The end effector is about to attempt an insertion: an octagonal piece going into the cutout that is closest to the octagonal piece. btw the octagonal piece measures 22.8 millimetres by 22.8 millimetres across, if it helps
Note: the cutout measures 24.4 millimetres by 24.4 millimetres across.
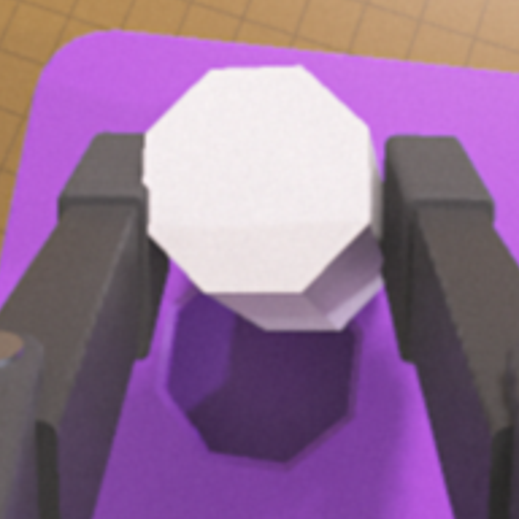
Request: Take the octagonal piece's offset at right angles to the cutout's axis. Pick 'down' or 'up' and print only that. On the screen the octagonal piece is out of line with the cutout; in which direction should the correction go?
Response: down
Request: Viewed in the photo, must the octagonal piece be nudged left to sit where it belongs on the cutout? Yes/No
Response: Yes
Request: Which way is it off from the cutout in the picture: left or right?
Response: Right
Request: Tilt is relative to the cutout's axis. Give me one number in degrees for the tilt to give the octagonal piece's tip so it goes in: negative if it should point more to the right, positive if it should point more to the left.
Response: +5°
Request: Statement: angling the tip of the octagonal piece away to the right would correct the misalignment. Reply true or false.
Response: false
